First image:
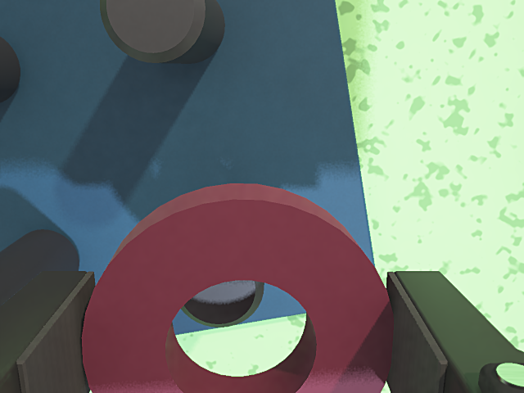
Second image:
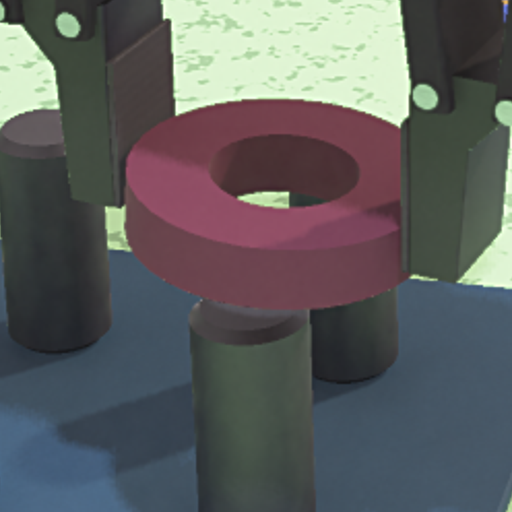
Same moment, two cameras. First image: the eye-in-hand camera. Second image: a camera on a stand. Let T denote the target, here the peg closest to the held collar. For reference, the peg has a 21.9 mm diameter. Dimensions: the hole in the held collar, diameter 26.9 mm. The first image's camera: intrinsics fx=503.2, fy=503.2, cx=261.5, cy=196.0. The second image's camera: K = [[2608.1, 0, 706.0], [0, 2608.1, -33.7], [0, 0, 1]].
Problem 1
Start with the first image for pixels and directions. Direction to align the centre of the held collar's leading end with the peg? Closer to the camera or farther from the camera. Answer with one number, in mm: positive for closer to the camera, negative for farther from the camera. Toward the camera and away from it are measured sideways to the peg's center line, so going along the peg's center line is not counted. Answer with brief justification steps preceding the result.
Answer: The first image: leading end at [239, 317], peg at [217, 289]
The second image: leading end at [281, 228], peg at [249, 305]
Let g be the gap along the axis, d the offset away from the first image's camera, and s the offset to the right in the first image
s ≈ 5.9 mm
In the first image it looks 4.3 mm out along the axis: 0.43 g + 0.9 d - 0.05 s = 4.3
In the second image it looks 13.4 mm out along the axis: 0.87 g - 0.38 d - 0.32 s = 13.4
Solving: g = 16.4 mm, d = -2.7 mm
=> -2.7
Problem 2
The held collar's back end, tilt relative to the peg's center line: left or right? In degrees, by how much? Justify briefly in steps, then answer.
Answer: Leading end at [239, 317]
10 mm back along its center line: [241, 343]
If it were straight, that would be at [236, 344]
The difference has a component of 4.8 px right
At about 5.5 px/mm, that's 4.8 / 5.5 = 0.9 mm
Its back end leans asin(0.9 / 10) = 5° that way, so its leading end points left
=> 5° right
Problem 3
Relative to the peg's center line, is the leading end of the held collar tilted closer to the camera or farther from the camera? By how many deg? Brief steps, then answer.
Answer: If it were straight, the held collar would be seen about 28° from end-on
It's seen about 28° from end-on
Its back end leans 28 - 28 = 0°
=> 0°
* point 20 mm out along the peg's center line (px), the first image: [206, 333]
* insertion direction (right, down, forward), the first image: [0.02, -0.25, 0.97]
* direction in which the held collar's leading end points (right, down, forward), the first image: [-0.07, -0.25, 0.97]
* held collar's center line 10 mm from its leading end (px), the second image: [284, 180]
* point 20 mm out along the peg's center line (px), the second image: [245, 208]
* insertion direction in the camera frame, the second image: [-0.03, 0.92, 0.38]
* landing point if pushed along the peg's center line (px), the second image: [284, 307]
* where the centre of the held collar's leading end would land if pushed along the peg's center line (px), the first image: [244, 283]
